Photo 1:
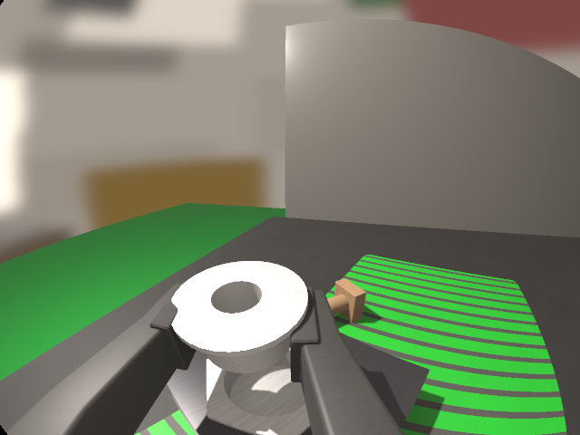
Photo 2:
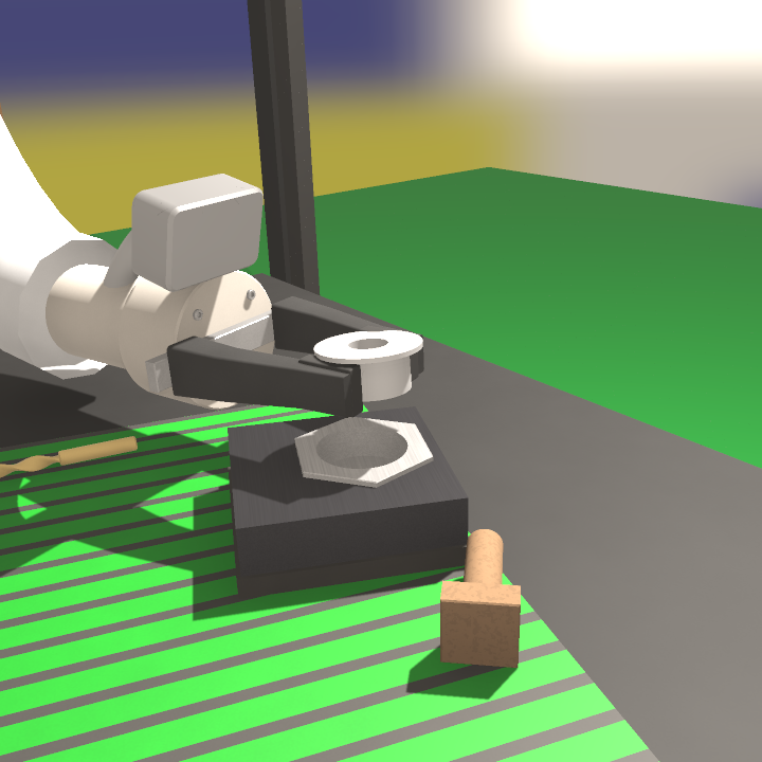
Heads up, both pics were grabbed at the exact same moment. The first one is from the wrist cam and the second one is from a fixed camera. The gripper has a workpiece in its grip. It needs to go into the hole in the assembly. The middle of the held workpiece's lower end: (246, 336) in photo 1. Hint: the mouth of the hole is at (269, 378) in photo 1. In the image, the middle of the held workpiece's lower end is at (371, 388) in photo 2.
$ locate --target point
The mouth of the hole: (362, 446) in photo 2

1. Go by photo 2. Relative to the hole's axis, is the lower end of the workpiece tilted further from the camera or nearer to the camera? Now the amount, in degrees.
5.8° nearer

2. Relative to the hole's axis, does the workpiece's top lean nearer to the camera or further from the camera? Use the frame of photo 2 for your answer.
Further

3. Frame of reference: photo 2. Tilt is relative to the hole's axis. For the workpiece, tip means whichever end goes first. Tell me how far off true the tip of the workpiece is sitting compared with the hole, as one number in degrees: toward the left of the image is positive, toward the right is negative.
-2.4°

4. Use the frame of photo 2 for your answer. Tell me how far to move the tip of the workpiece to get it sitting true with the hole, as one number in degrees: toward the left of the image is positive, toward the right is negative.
2.4°

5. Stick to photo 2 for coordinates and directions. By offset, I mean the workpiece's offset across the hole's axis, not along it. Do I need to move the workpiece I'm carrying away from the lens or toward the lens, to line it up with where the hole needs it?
I need to move it toward the lens.

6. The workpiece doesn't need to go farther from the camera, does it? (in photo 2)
No, it doesn't.

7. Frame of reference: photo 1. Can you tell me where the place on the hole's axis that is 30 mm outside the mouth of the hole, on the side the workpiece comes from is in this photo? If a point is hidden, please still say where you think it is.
(263, 328)

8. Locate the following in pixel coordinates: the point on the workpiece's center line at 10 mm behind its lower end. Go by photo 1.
(241, 316)

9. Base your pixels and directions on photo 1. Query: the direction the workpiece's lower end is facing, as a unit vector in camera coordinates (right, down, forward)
[0.05, 0.95, 0.32]

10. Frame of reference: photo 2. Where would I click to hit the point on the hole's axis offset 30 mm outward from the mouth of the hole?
(359, 380)

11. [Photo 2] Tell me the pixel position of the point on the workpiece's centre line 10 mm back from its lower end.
(370, 365)

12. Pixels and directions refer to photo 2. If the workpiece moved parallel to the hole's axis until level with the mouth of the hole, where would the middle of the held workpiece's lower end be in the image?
(373, 440)

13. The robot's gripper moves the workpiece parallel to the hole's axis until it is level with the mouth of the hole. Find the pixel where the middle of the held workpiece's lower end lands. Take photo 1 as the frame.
(253, 374)

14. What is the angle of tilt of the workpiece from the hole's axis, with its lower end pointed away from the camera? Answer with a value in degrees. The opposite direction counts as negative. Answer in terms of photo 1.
+4.6

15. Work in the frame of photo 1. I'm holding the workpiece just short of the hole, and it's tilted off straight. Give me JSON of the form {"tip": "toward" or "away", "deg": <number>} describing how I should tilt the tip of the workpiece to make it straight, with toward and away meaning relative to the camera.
{"tip": "toward", "deg": 4.6}

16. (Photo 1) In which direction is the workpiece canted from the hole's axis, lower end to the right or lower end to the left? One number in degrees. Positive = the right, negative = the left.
+4.3

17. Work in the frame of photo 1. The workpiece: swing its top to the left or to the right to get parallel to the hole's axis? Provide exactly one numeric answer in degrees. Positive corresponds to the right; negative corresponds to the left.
+4.3
